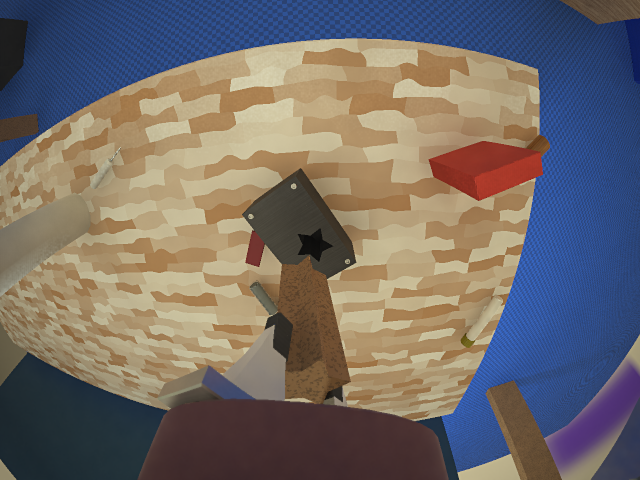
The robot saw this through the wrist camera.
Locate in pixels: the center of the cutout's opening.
[313, 245]
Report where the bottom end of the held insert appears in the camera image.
[302, 276]
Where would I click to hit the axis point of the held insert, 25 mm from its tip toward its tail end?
[303, 296]
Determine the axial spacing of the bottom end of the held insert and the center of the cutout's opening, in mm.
42.9
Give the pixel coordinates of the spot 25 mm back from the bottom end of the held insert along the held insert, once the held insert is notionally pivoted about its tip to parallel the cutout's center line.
[298, 298]
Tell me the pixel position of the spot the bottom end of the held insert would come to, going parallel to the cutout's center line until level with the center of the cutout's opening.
[306, 247]
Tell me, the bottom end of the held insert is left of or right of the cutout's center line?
left
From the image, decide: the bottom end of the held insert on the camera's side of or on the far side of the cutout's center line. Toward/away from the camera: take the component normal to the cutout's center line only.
far side
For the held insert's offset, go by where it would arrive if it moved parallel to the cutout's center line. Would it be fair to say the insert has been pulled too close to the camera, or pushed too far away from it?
pushed
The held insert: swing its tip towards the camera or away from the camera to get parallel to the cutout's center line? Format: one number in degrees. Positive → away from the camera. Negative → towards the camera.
-5
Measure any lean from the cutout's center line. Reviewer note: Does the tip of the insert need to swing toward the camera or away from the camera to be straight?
The tip needs to swing 5° toward the camera.
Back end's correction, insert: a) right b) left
b
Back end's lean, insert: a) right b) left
a
